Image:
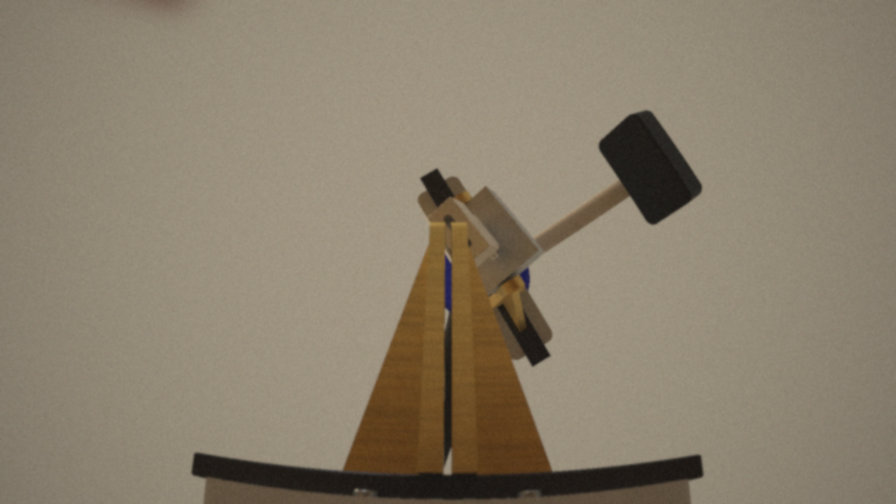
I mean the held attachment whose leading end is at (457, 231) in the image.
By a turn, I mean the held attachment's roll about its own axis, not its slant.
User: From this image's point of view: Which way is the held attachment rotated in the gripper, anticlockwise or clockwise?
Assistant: anticlockwise
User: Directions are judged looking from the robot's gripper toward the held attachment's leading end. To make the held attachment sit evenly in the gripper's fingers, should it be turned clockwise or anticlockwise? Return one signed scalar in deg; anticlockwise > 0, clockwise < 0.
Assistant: 8
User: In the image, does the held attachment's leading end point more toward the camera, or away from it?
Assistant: toward
